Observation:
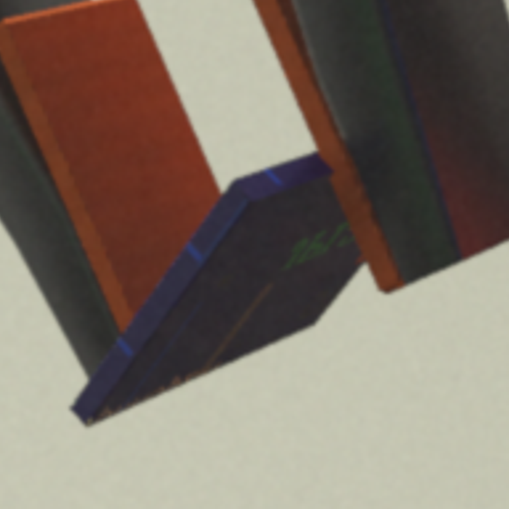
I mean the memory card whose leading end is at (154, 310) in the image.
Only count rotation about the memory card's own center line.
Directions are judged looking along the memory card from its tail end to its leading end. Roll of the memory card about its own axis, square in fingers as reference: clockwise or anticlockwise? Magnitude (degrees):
24° clockwise

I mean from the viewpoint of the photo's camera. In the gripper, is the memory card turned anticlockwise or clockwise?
Anticlockwise
